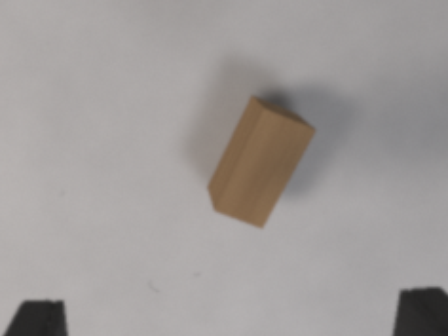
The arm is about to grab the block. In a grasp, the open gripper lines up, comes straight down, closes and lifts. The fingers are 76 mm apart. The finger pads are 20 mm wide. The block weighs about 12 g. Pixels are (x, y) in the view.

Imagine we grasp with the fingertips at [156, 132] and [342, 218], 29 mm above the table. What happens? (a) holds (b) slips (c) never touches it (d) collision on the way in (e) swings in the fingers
c
